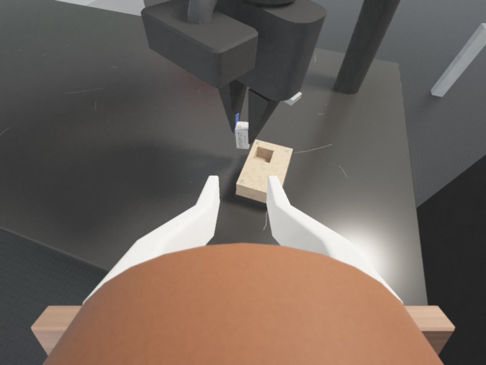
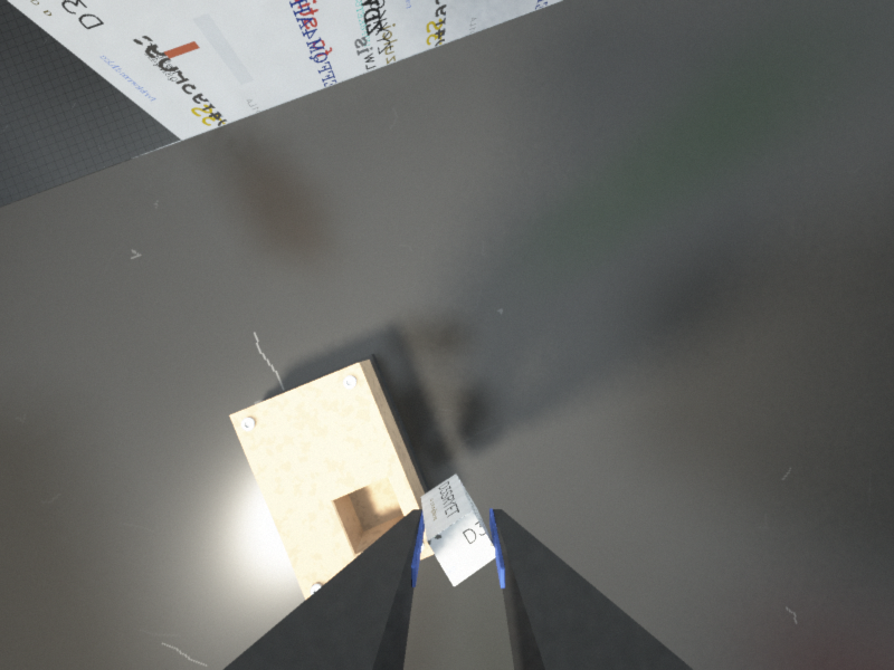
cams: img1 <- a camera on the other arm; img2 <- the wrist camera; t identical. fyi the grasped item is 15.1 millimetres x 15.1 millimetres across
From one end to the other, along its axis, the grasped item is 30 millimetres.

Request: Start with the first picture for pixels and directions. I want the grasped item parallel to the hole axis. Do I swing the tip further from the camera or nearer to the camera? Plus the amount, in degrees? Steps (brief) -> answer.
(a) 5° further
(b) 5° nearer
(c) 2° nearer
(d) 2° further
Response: If it were straight, the grasped item would be seen about 45° from end-on
It's seen about 47° from end-on
Its back end leans 47 - 45 = 2° further from the camera, so its tip points nearer to the camera
=> d
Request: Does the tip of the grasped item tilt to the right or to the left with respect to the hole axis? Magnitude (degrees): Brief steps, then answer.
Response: Tip at [243, 144]
20 mm back along its center line: [242, 132]
If it were straight, that would be at [244, 132]
The difference has a component of 1.3 px to the left
At about 0.82 px/mm, that's 1.3 / 0.82 = 1.6 mm
Its back end leans asin(1.6 / 20) = 5° that way, so its tip points to the right
=> 5° right
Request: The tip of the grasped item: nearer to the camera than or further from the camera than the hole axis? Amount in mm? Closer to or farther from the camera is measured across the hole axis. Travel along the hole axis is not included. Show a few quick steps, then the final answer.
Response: The first picture: tip at [243, 144], hole at [263, 154]
The second picture: tip at [449, 502], hole at [371, 516]
Let g be the gap along the axis, d the offset away from the first picture's camera, and s the offset to the right in the first picture
s ≈ -26.3 mm
In the first picture it looks 8.7 mm out along the axis: 0.68 g + 0.73 d + 0.05 s = 8.7
In the second picture it looks 25.3 mm across the axis (right is positive): 0.81 d - 0.59 s = 25.3
Solving: g = 1.8 mm, d = 12.1 mm
=> 12.1 mm further
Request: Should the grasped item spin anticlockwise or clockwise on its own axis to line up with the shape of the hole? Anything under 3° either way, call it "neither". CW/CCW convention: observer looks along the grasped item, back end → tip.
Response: Clockwise
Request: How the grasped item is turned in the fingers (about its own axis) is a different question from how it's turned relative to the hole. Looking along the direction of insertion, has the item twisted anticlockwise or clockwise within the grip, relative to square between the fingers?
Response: anticlockwise
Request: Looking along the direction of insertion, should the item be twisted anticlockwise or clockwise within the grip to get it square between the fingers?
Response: clockwise
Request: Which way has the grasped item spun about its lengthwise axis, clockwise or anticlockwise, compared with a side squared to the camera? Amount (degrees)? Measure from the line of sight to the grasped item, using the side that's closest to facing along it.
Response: 12° clockwise
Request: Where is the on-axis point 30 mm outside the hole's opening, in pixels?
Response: [266, 136]
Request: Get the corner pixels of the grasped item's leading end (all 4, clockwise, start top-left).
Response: [238, 140], [250, 141], [248, 149], [236, 148]
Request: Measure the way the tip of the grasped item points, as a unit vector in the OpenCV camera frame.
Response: [0.05, 0.61, 0.79]
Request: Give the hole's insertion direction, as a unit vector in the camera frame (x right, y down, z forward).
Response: [-0.03, 0.58, 0.81]
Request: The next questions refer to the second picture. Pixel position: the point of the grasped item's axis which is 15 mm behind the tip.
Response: [455, 522]
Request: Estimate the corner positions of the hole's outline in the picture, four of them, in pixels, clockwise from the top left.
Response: [332, 500], [387, 477], [410, 531], [355, 555]
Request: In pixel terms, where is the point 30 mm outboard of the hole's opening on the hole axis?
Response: [353, 569]
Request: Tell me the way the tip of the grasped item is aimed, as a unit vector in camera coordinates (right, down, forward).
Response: [-0.13, 0.04, 0.99]
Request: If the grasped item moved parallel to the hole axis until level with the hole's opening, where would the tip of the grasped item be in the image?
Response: [448, 500]
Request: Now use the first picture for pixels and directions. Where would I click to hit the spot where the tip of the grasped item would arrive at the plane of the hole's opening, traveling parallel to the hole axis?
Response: [243, 145]
